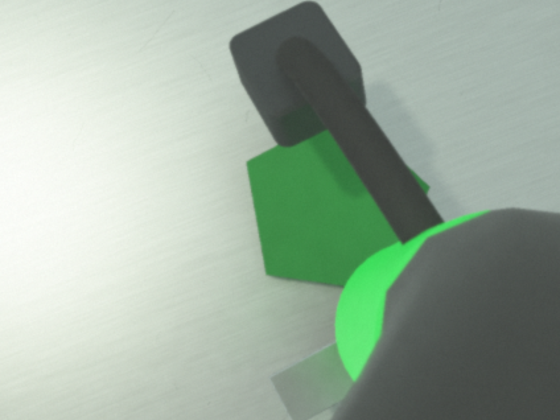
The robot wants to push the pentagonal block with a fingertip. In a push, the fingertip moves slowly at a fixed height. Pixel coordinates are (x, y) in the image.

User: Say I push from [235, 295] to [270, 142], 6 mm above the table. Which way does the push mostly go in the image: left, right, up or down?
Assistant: up

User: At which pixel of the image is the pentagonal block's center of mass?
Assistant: [332, 205]

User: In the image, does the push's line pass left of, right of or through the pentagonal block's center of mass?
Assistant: Left of it

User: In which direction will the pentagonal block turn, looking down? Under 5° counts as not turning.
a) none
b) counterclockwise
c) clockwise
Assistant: c
